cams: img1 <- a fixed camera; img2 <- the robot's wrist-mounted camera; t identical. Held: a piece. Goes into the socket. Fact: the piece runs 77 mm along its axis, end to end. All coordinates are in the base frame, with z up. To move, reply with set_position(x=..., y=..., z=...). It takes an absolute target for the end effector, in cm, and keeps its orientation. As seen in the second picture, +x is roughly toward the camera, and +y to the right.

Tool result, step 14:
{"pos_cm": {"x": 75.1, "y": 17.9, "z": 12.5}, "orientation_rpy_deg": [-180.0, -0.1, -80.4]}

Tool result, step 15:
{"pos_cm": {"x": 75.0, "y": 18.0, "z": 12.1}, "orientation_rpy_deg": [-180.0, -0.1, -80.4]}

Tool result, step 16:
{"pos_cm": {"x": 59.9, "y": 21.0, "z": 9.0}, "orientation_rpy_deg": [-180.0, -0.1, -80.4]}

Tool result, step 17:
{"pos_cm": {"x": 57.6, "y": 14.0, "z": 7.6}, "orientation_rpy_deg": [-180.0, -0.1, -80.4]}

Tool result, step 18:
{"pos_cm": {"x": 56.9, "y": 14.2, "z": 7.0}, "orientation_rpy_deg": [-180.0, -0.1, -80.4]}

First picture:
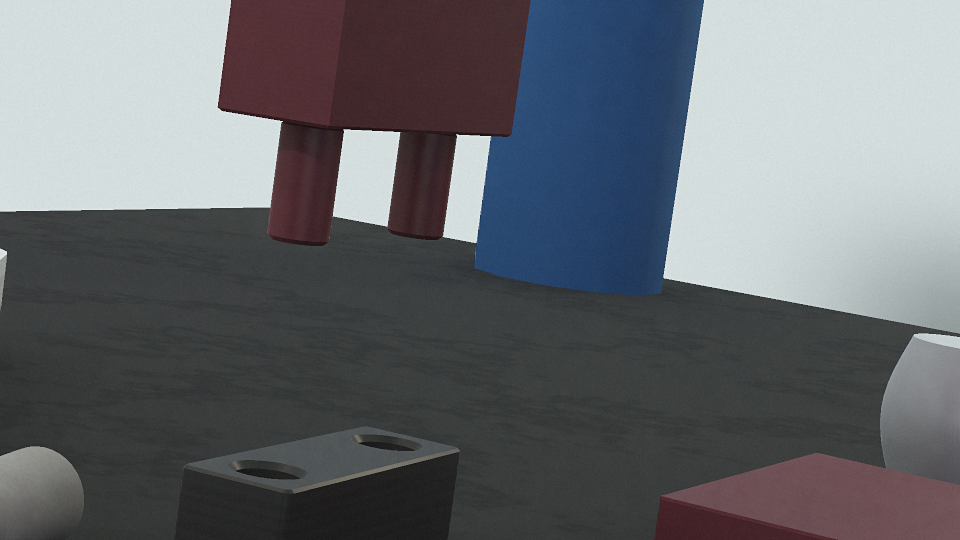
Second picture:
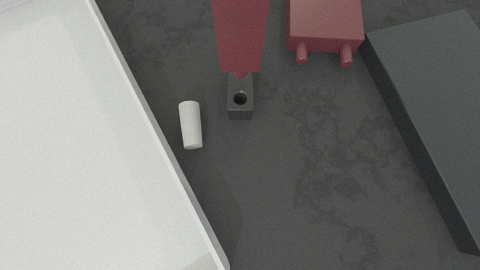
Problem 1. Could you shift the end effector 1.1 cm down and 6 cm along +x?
set_position(x=62.9, y=14.2, z=5.9)
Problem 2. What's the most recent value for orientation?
[-180.0, -0.1, -80.4]
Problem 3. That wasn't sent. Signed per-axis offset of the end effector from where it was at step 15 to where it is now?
{"x": -18.1, "y": -3.8, "z": -5.1}
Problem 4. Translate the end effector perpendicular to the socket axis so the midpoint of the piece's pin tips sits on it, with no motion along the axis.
set_position(x=56.9, y=14.2, z=7.0)
